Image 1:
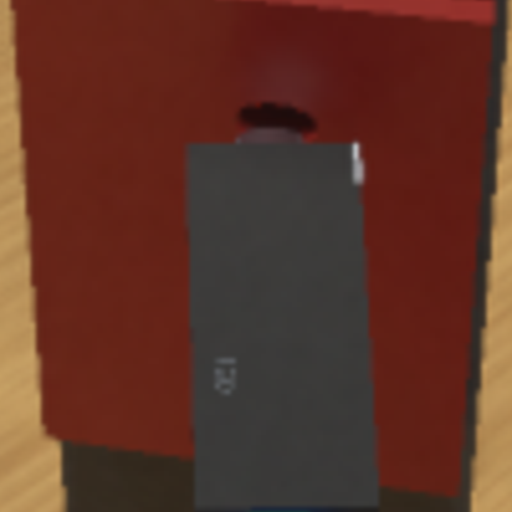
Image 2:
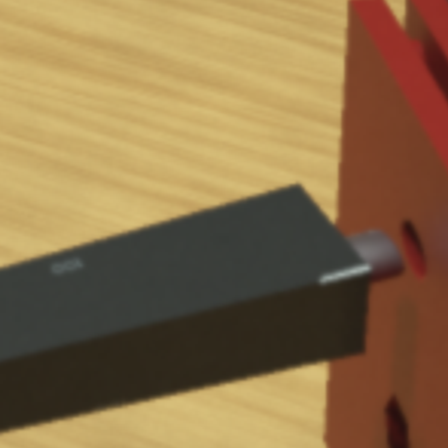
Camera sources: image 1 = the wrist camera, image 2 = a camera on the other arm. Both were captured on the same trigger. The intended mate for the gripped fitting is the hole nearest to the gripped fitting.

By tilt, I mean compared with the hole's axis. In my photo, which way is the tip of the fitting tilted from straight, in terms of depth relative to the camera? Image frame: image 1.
Away from the camera
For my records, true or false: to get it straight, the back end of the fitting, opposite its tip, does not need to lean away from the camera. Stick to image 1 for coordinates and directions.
False
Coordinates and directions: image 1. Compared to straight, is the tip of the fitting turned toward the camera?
No
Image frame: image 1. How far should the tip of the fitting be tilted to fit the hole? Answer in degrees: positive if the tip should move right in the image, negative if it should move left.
+10°
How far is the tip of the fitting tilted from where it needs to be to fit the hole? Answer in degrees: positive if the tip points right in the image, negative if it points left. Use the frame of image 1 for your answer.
-10°
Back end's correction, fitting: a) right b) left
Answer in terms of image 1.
b
